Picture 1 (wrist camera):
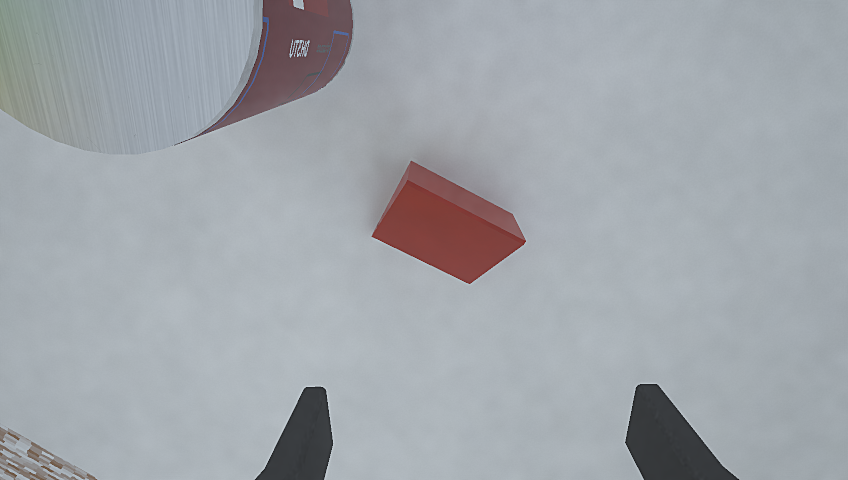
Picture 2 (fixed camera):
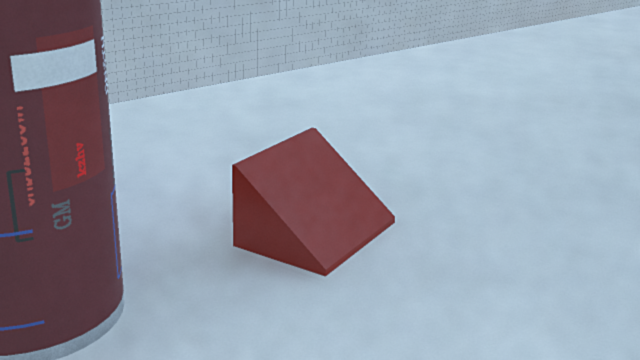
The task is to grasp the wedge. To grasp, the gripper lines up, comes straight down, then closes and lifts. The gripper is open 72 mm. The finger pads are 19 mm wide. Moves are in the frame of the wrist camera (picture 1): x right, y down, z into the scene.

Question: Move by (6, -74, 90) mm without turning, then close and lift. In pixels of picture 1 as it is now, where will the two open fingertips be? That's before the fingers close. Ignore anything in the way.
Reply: (386, 170) and (550, 167)

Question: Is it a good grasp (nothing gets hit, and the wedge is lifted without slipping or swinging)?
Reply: No.
